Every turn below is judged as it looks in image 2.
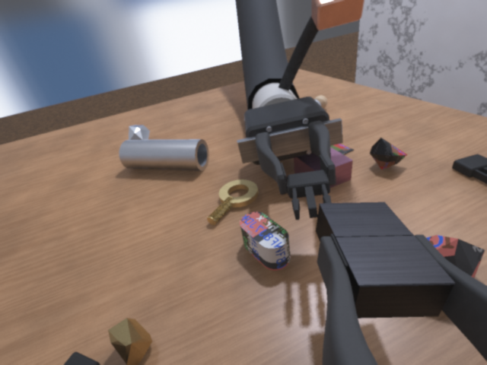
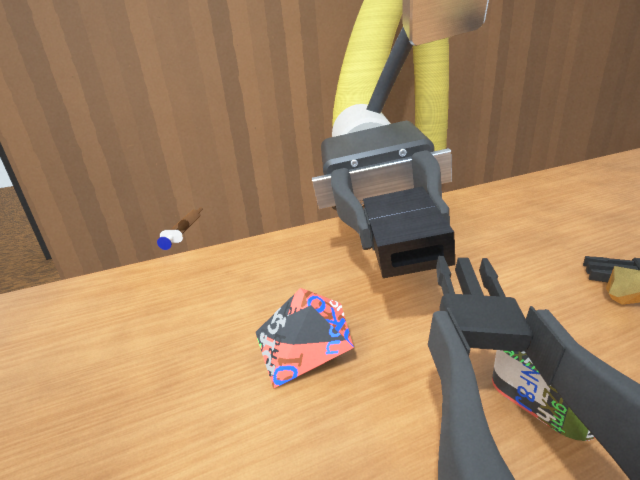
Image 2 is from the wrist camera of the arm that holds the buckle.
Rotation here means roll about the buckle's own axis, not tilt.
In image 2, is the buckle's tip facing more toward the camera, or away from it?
away
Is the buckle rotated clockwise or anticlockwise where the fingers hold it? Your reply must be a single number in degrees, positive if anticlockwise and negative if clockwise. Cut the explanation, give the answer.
0.1
